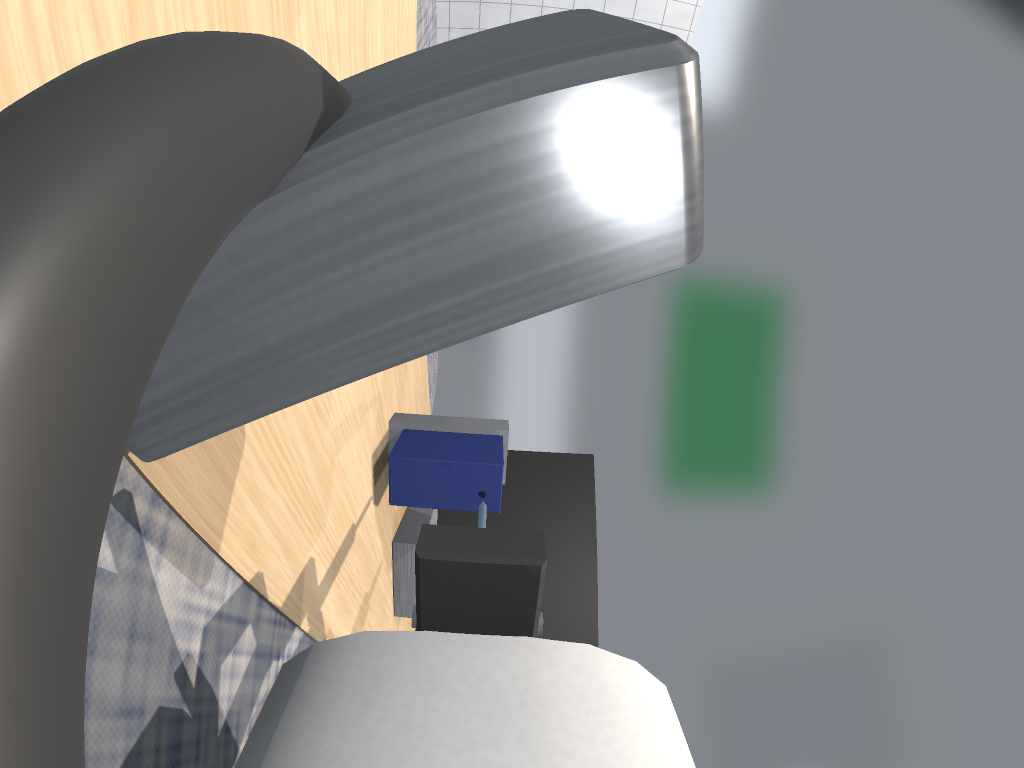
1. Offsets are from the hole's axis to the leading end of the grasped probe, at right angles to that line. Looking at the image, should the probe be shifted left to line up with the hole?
Yes
